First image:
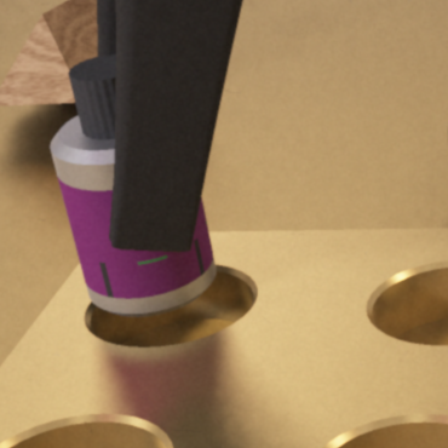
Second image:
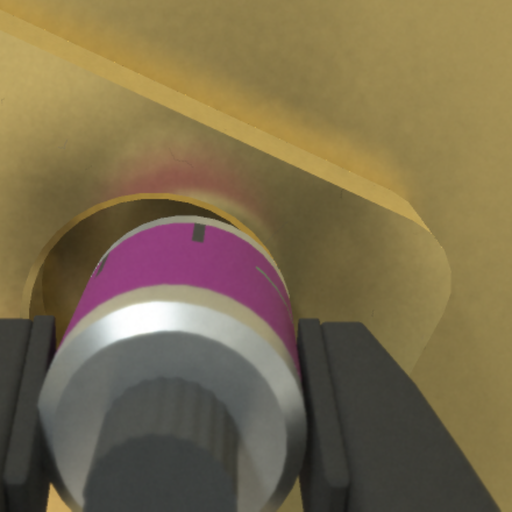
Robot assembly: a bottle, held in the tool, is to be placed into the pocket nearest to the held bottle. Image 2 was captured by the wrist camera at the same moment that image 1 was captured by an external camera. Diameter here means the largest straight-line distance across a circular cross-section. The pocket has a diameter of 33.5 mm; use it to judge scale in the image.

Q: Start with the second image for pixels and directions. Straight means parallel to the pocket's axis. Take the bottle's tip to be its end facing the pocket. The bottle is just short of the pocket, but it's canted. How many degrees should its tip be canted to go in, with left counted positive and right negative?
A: +2°

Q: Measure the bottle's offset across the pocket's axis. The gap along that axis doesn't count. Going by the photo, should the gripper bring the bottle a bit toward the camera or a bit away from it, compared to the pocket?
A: A bit away from the camera, 3 mm.

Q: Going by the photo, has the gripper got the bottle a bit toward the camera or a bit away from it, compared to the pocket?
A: A bit toward the camera, 3 mm.

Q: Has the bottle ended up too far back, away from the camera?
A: No

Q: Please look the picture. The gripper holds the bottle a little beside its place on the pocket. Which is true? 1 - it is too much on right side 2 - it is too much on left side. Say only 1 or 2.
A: 1
